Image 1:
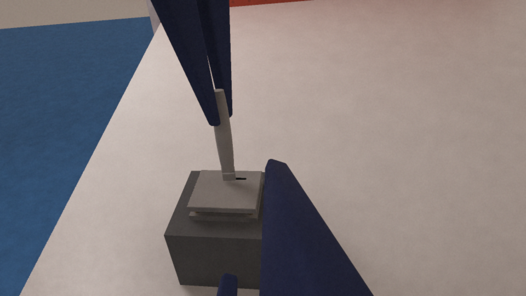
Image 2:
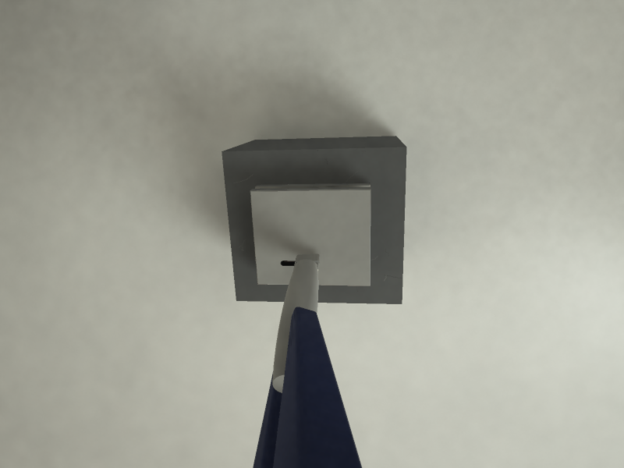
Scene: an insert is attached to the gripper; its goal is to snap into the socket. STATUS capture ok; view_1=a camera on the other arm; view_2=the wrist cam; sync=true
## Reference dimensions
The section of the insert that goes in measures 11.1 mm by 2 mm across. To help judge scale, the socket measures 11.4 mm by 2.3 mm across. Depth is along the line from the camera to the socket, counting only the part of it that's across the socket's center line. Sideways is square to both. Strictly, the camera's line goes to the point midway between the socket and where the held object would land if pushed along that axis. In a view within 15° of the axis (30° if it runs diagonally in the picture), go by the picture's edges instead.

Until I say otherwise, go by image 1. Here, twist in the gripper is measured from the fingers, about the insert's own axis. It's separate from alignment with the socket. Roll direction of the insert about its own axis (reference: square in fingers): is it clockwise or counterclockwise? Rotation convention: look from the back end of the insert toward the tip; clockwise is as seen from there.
counterclockwise
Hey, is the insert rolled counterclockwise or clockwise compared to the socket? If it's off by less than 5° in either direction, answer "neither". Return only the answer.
neither
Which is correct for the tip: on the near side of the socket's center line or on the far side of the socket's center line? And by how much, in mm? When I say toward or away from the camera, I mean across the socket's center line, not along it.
near side, 2 mm
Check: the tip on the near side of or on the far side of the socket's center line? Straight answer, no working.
near side
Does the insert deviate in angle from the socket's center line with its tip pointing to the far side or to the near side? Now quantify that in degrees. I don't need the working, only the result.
near side, 10°
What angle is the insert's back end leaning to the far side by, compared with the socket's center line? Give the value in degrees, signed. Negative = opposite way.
10
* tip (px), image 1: (229, 180)
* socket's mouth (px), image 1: (239, 178)
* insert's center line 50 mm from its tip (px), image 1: (221, 124)
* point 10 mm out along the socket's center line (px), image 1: (238, 169)
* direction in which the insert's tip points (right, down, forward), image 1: [0.08, 0.90, 0.42]
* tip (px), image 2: (308, 255)
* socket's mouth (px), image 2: (292, 263)
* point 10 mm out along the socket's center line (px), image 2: (289, 271)
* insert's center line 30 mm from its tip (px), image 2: (302, 293)
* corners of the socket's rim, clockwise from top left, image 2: (280, 261), (304, 261), (304, 265), (281, 265)
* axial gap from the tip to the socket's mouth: 2 mm
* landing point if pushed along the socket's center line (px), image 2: (308, 254)
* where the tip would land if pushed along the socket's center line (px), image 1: (229, 182)
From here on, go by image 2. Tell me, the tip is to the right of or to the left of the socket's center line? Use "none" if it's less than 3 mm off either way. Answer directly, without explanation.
right
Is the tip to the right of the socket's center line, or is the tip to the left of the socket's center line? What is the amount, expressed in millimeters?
right, 5 mm
